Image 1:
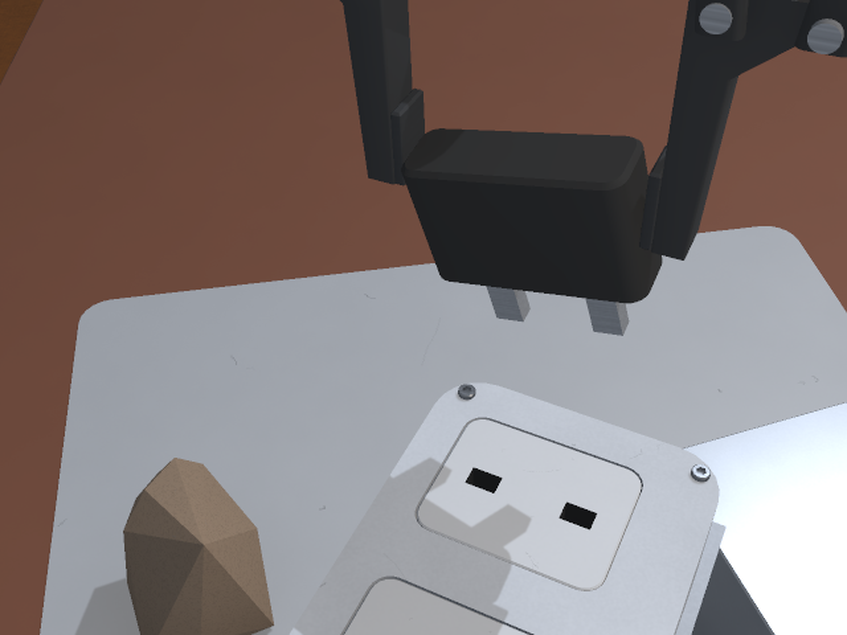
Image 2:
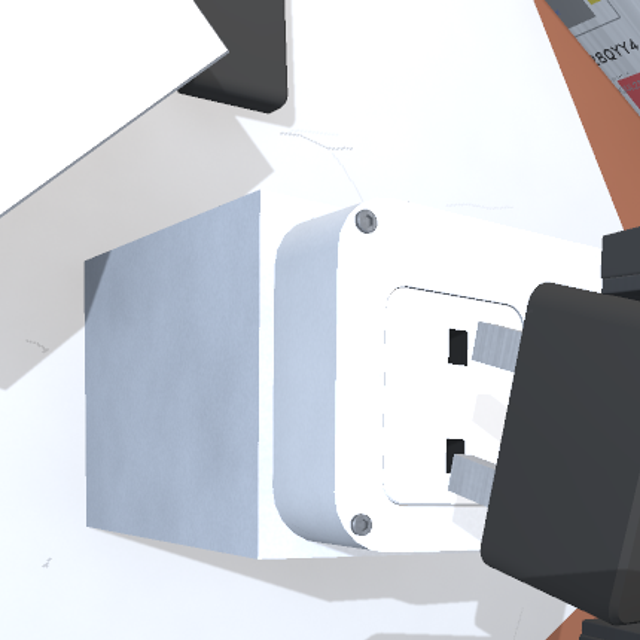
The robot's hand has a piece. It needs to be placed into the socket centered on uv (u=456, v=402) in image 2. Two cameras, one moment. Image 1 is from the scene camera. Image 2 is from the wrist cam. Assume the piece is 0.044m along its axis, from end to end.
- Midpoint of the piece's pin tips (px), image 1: [561, 321]
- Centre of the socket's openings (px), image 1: [530, 497]
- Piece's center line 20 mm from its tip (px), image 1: [542, 251]
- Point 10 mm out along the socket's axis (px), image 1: [533, 469]
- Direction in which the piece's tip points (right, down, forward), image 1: [0.28, 0.69, 0.67]
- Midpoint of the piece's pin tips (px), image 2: [469, 407]
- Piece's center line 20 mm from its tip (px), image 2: [554, 436]
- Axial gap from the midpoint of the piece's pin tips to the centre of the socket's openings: 33 mm
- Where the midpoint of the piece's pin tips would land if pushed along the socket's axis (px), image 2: [365, 411]
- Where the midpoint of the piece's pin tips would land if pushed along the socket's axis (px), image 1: [550, 425]
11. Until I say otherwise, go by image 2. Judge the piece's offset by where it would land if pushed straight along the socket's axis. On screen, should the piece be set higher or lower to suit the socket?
higher
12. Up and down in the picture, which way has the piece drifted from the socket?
Down
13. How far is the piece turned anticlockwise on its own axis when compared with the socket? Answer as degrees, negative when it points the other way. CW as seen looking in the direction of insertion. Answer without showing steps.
0
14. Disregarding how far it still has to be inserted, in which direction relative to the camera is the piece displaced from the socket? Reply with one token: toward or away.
toward
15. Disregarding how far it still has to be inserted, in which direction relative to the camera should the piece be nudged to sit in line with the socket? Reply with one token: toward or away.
away
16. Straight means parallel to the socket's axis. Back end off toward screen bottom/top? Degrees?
Toward screen bottom, 14°
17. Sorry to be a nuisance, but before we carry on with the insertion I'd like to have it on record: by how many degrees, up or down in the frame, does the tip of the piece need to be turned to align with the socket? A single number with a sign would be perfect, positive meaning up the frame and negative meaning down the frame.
-14°
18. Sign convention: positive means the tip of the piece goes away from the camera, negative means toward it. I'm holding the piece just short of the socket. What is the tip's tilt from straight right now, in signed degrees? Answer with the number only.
-5
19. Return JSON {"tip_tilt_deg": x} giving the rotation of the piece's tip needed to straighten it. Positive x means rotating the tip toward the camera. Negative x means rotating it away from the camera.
{"tip_tilt_deg": -5}
